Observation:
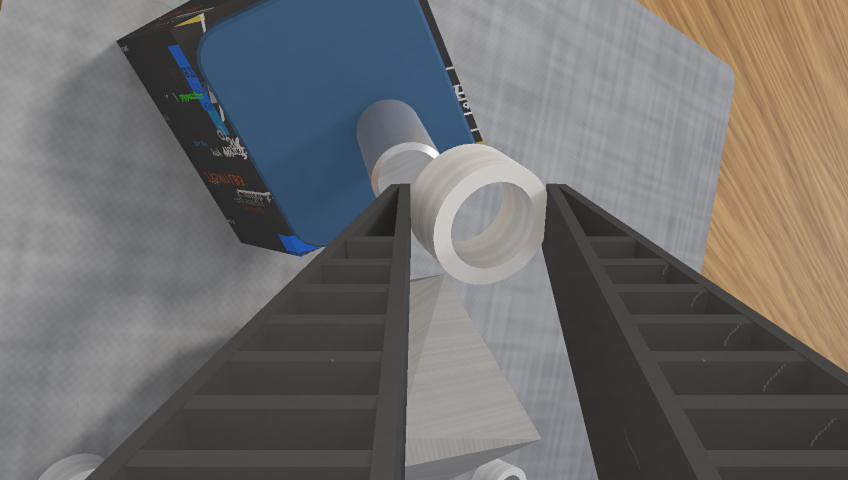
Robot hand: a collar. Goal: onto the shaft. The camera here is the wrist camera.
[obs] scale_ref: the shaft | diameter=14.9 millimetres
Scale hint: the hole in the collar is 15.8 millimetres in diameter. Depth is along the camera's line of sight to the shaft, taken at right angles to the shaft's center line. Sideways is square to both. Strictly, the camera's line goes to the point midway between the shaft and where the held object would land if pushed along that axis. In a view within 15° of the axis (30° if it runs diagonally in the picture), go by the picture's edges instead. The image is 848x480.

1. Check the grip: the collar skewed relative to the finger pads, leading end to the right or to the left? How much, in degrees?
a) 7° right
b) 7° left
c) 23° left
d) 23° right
c

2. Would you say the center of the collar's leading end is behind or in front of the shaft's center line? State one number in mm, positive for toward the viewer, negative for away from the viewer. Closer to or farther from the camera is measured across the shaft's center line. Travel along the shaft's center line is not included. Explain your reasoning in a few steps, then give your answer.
Leading end at (464, 201), shaft at (410, 181)
Gap along the axis ≈ 11.5 mm
Pushed straight on, it lands at (450, 178)
Its miss has a component of 16.2 px away from the viewer
Scale that way ≈ 4.72 px/mm
Offset = 16.2 / 4.72 = 3.4 mm
Answer: -3.4

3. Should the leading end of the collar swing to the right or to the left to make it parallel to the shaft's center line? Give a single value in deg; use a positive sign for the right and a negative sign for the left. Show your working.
Leading end at (464, 201)
10 mm back along its center line: (489, 222)
If it were straight, that would be at (477, 225)
The difference has a component of 12.0 px to the right
At about 5.92 px/mm, that's 12.0 / 5.92 = 2.0 mm
Its tail end leans asin(2.0 / 10) = 12° that way, so its leading end points to the left
Answer: 12
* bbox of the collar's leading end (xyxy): [407, 143, 517, 256]
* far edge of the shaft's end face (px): (424, 207)
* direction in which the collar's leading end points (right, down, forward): [-0.39, -0.40, 0.83]
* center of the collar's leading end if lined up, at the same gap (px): (420, 204)
